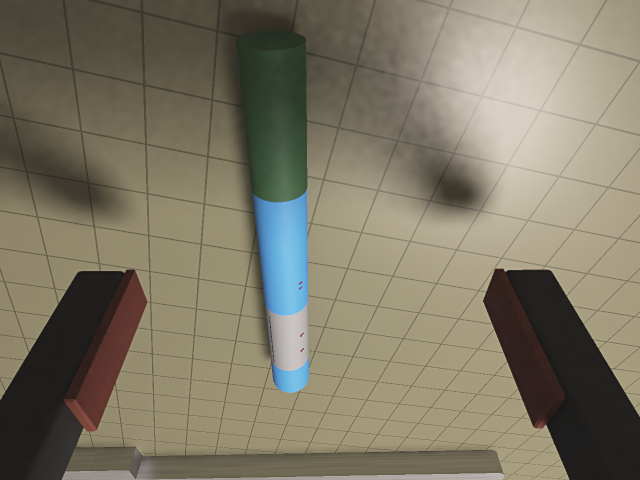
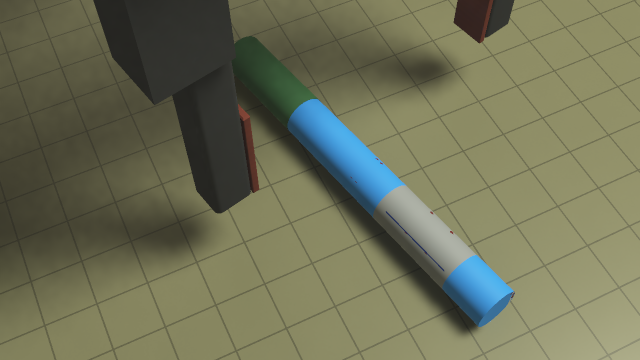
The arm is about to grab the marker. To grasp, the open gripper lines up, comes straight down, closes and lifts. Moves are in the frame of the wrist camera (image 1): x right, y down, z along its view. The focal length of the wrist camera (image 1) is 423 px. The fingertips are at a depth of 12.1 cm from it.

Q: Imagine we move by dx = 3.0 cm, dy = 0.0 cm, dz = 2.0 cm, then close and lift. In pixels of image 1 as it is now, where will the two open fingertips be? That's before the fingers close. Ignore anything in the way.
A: (257, 277) and (553, 276)

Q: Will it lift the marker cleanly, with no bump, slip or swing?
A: No

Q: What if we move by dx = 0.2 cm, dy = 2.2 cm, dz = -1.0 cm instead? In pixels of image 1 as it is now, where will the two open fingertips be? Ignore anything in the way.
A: (131, 373) and (510, 371)

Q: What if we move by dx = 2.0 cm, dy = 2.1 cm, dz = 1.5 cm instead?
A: (225, 346) and (533, 345)
